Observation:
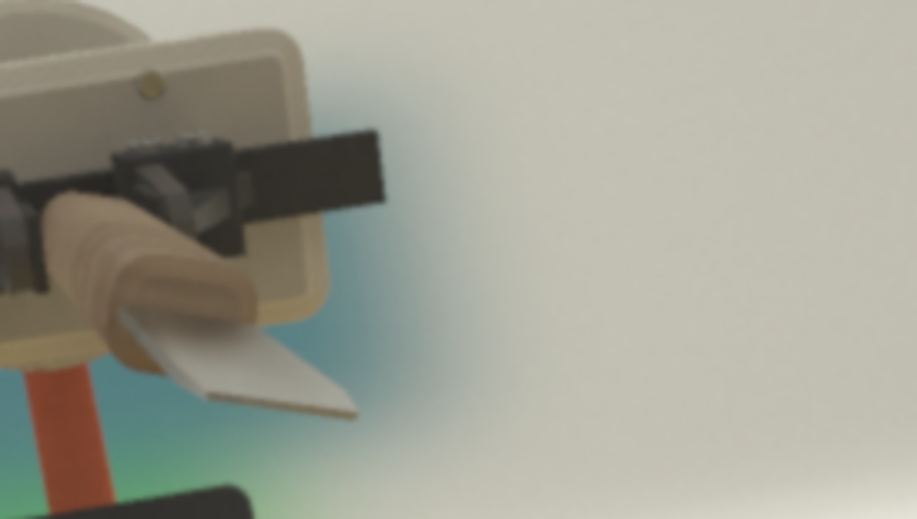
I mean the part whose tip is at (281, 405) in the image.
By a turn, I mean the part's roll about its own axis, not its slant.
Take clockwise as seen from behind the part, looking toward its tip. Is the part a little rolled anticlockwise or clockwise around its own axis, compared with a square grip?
Anticlockwise
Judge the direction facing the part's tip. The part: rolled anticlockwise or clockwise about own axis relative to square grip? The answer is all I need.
Clockwise
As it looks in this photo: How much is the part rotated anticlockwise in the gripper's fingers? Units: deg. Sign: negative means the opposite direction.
-17
